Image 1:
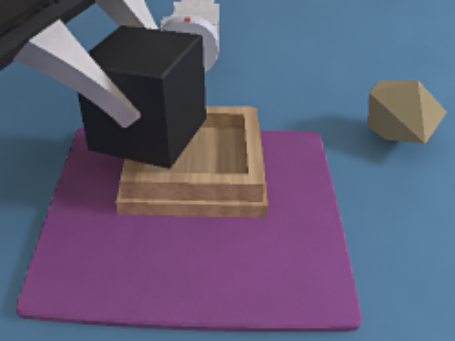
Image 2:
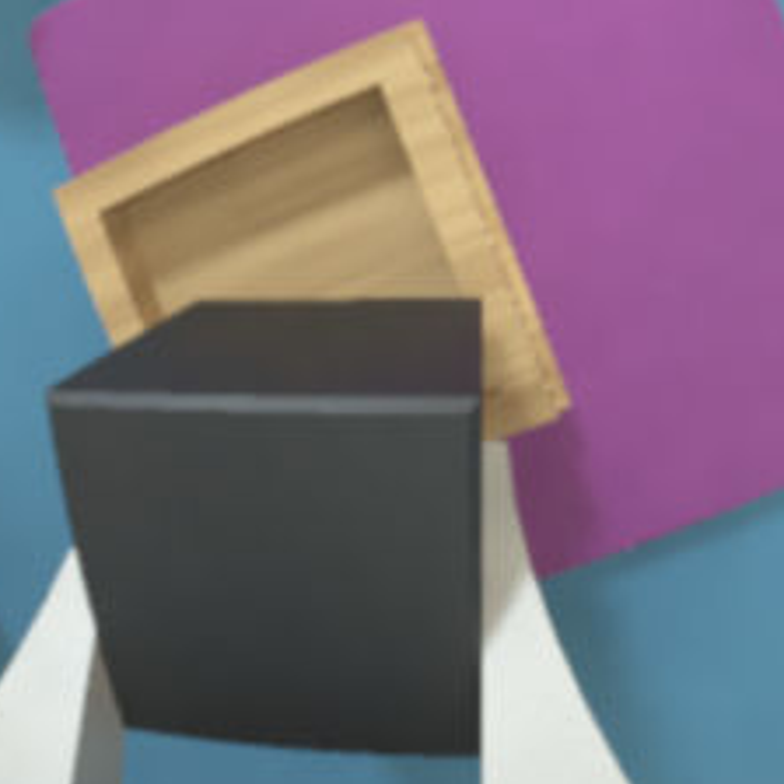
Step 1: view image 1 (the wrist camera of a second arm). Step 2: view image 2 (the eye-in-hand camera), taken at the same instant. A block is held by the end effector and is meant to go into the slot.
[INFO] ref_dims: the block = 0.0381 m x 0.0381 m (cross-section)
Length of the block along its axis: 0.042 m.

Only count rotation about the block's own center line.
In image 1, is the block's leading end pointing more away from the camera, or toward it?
away
